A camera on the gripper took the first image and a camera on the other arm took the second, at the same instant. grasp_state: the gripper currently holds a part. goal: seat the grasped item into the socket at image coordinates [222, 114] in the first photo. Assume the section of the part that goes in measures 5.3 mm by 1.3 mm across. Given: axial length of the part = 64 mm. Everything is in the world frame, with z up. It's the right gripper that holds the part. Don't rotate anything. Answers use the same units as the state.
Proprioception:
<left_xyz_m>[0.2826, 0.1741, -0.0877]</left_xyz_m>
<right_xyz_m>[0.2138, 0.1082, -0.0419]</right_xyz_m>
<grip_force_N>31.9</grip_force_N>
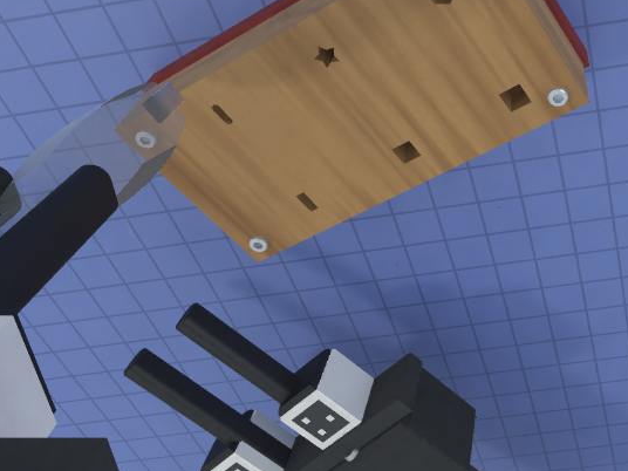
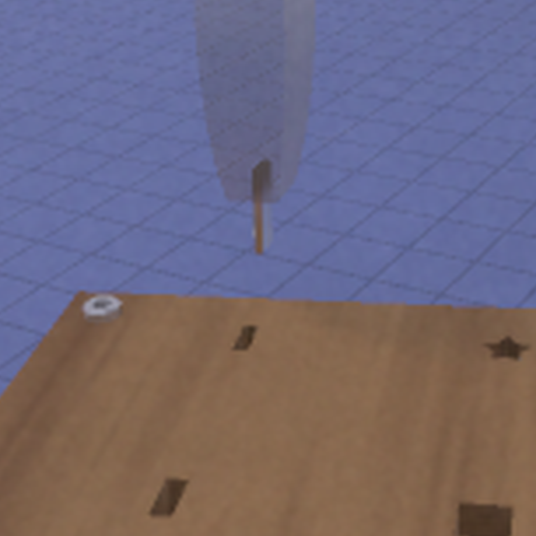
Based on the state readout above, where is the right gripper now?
[0.2138, 0.1082, -0.0419]
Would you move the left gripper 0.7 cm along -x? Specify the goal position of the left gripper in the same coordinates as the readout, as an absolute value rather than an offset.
[0.2756, 0.1741, -0.0877]
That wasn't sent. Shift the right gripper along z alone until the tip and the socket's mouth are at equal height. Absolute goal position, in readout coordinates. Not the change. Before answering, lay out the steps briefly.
Now at [0.2138, 0.1082, -0.0419]
Move by [0.0000, 0.0000, -0.0063]
x: 0.2138 + 0.0000 = 0.2138
y: 0.1082 + 0.0000 = 0.1082
z: -0.0419 - 0.0063 = -0.0482
So: [0.2138, 0.1082, -0.0482]
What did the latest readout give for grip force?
31.9 N
